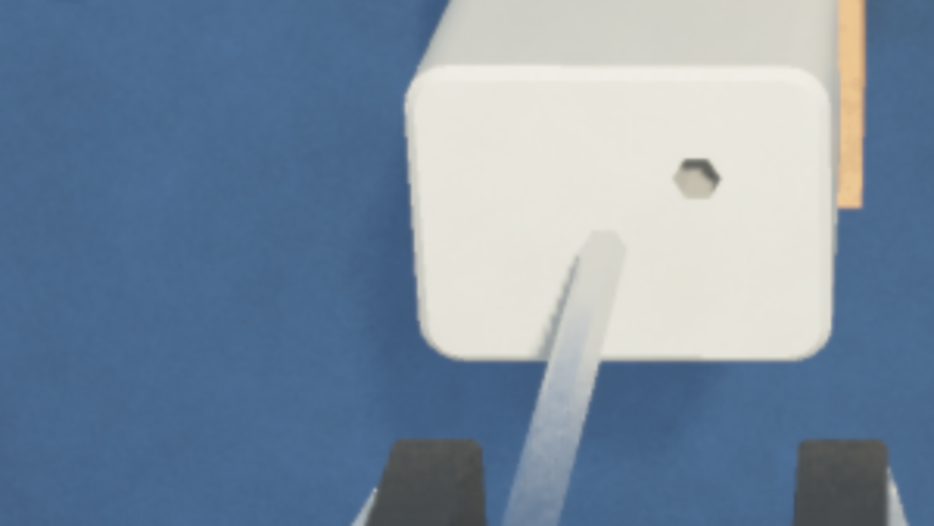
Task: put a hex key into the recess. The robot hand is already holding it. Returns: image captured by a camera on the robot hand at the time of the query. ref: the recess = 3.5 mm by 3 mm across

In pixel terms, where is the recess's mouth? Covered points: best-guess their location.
(696, 179)

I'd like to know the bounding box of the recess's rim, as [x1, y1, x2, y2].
[673, 159, 720, 198]

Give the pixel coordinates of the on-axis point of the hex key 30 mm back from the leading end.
(537, 496)

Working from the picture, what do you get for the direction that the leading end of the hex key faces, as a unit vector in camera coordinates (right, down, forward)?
[0.02, -0.32, 0.95]

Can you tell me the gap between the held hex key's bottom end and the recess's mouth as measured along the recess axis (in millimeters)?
4 mm

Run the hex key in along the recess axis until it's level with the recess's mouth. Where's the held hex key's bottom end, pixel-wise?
(612, 219)

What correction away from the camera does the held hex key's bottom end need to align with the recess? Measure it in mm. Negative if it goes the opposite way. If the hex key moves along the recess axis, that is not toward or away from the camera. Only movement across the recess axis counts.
-4

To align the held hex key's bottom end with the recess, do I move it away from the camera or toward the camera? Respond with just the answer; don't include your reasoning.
Toward

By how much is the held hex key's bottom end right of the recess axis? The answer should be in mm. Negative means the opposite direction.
-5
